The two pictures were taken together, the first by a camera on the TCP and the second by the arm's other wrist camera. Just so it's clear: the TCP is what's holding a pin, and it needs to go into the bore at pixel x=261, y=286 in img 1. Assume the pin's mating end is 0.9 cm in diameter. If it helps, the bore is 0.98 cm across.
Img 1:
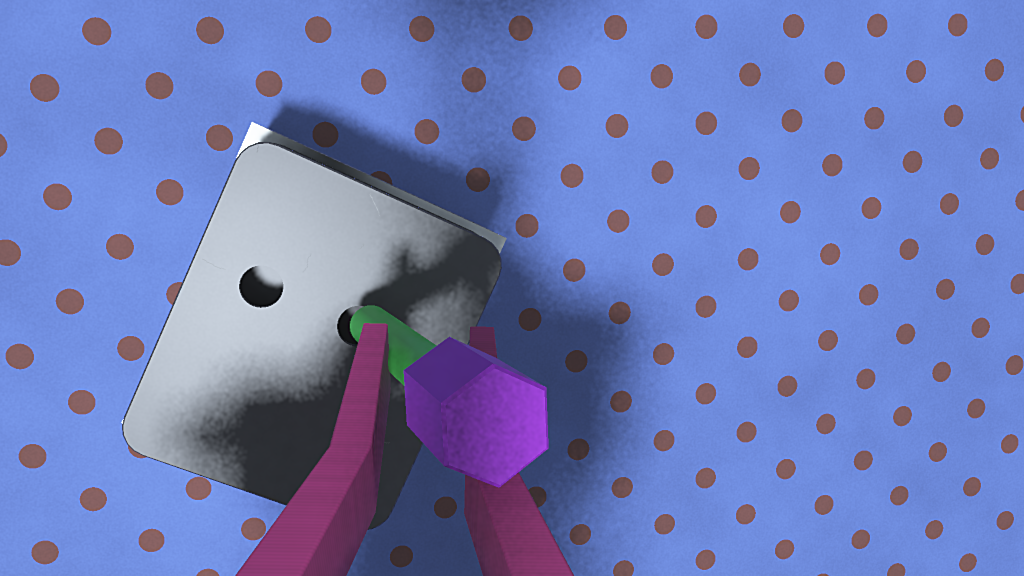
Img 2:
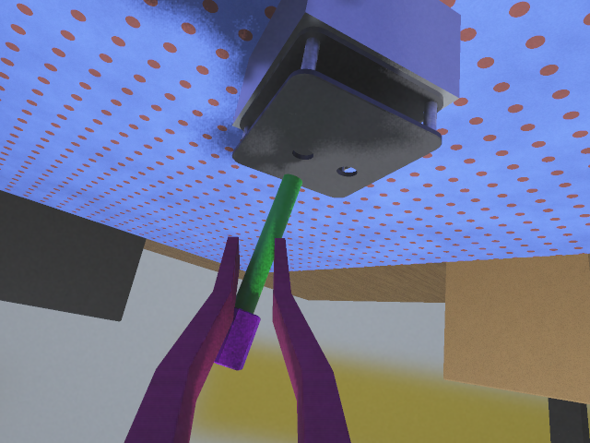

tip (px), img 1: (370, 325)
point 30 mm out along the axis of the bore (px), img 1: (247, 309)
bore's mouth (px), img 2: (346, 171)
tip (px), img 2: (293, 179)
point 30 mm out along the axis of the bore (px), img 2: (339, 231)
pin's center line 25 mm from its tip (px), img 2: (273, 230)
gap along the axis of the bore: 12 mm
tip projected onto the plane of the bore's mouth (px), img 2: (297, 156)
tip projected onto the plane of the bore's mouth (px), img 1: (368, 315)

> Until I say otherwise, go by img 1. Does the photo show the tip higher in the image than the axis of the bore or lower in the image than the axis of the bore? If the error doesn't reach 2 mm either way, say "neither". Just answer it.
lower

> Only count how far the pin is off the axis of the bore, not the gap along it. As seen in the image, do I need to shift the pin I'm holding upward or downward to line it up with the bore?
upward

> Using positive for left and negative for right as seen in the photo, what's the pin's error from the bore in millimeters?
-24 mm

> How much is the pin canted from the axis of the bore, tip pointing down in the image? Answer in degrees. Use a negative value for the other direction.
+1

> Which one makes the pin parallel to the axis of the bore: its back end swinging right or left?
left

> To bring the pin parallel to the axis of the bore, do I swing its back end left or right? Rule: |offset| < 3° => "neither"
left

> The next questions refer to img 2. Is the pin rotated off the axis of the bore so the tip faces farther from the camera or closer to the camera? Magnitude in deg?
1° closer

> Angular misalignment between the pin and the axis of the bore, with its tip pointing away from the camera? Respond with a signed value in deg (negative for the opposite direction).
-1
